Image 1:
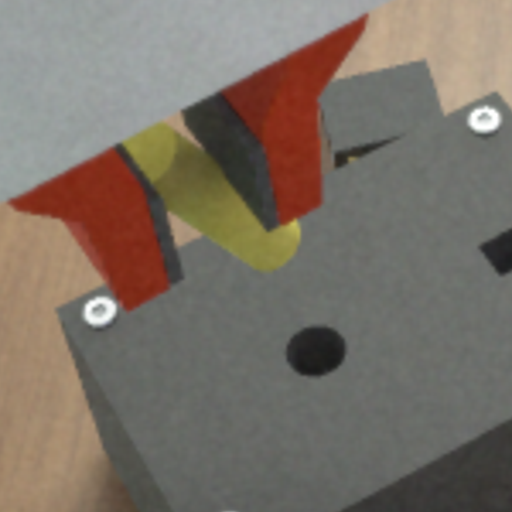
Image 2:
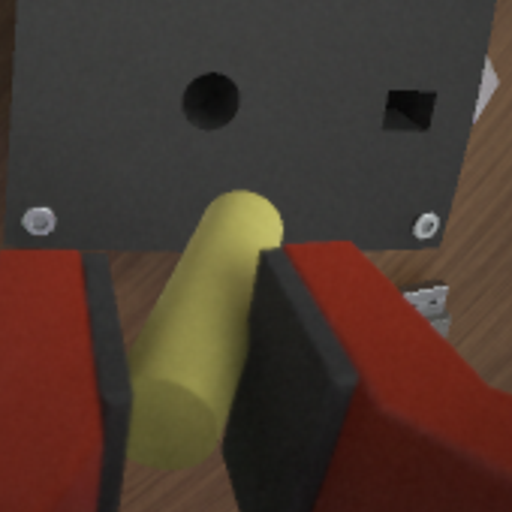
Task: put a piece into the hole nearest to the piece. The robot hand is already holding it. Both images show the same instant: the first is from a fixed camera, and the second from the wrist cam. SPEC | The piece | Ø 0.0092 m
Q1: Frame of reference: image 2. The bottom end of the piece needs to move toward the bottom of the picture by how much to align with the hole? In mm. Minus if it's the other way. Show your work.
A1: Tip at (241, 228), hole at (211, 102)
Gap along the axis ≈ 35.5 mm
Pushed straight in, it lands at (181, 121)
Its miss has a component of 19.5 px toward the bottom of the picture
Scale that way ≈ 6.09 px/mm
Offset = 19.5 / 6.09 = 3.2 mm
Answer: -3.2
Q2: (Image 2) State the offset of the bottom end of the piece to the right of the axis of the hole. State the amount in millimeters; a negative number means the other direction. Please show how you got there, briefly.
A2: Tip at (241, 228), hole at (211, 102)
Gap along the axis ≈ 35.5 mm
Pushed straight in, it lands at (181, 121)
Its miss has a component of 28.5 px to the left
Scale that way ≈ 6.21 px/mm
Offset = 28.5 / 6.21 = 4.6 mm
Answer: -4.6
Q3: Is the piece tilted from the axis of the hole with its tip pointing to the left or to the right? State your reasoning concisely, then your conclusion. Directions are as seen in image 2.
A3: Tip at (241, 228)
30 mm back along its center line: (171, 395)
If it were straight, that would be at (337, 404)
The difference has a component of 158.3 px to the left
At about 12.36 px/mm, that's 158.3 / 12.36 = 12.8 mm
Its back end leans asin(12.8 / 30) = 25° that way, so its tip points to the right
Answer: right
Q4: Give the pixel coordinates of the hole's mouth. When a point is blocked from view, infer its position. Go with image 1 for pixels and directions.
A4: (316, 351)
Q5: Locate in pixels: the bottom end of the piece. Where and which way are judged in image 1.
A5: (271, 240)
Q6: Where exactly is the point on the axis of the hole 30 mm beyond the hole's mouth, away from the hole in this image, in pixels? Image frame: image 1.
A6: (292, 233)
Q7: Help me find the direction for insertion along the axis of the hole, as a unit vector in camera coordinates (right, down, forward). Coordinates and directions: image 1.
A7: [0.06, 0.67, 0.74]
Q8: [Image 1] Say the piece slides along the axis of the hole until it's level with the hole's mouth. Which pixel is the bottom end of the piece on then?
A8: (301, 380)
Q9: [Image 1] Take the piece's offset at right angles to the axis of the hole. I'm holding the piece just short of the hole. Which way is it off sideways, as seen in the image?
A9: Left.
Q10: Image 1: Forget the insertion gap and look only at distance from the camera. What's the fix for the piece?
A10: Move it away from the camera.
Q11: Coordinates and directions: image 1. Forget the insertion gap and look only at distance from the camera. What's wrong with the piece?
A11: Too close to the camera.
